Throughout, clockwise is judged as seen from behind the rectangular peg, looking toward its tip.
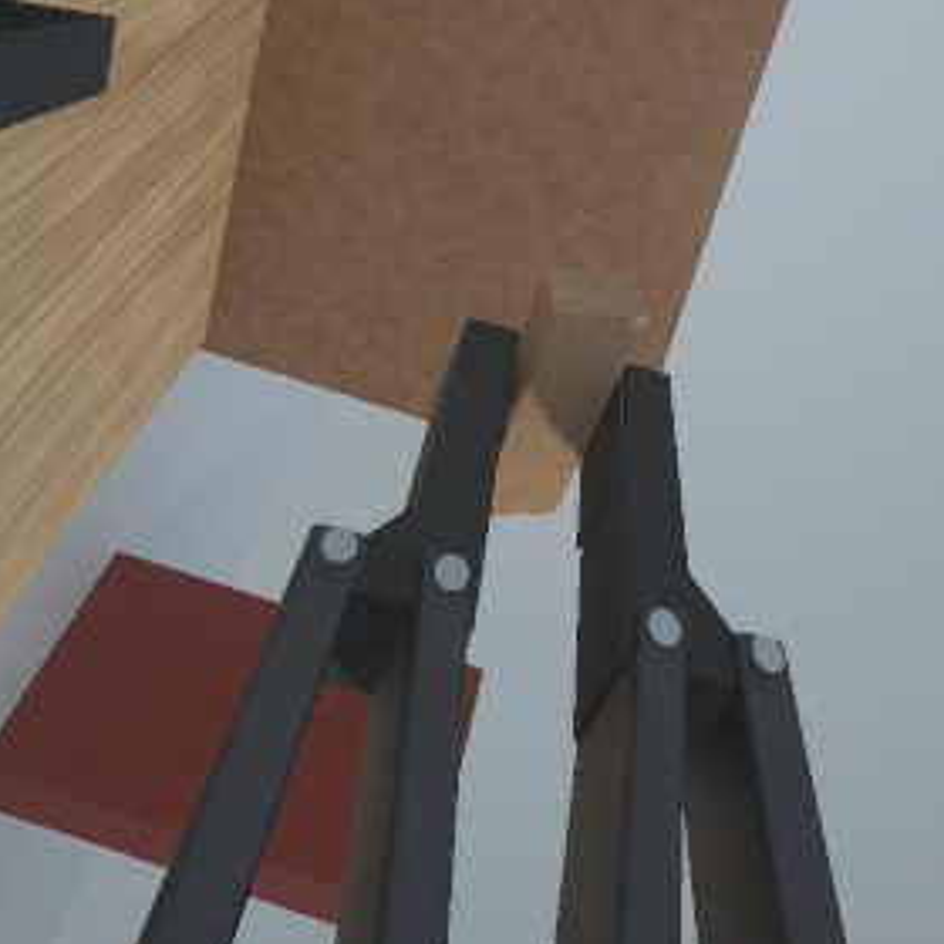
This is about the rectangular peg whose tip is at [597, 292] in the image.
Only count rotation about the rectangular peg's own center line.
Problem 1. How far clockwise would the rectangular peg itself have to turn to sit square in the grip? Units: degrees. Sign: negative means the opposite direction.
-17

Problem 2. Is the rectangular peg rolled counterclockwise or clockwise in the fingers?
Clockwise
